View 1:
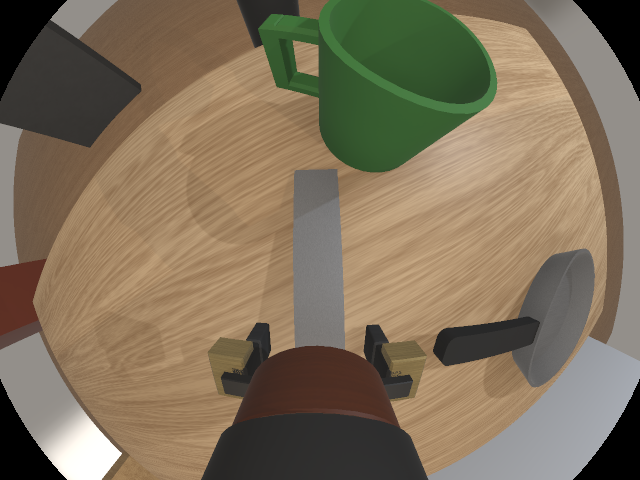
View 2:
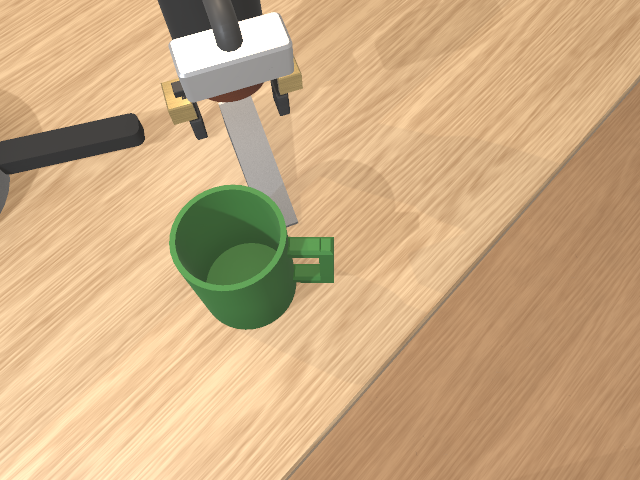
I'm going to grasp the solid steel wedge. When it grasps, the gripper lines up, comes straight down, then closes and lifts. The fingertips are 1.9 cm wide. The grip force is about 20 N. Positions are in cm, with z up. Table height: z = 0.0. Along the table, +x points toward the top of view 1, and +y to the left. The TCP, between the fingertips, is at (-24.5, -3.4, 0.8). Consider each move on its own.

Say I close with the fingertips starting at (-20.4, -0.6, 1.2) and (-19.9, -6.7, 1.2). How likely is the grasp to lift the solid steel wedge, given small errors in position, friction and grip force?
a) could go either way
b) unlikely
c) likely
c

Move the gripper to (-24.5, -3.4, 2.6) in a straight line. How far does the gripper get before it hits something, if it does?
All the way

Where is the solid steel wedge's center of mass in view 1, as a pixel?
(318, 283)

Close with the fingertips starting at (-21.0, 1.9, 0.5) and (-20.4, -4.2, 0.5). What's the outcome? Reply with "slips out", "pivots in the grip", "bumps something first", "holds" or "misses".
bumps something first

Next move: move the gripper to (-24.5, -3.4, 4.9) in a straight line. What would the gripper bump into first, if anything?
Nothing

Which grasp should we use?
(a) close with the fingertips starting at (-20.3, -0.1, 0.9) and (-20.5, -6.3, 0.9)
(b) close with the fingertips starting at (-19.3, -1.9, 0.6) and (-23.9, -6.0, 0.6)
(a)

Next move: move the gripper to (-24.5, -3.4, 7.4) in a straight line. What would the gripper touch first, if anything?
Nothing

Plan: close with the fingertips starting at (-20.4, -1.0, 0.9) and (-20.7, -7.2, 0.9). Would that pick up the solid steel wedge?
Yes

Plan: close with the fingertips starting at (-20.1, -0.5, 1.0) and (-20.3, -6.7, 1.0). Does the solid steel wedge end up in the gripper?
Yes.
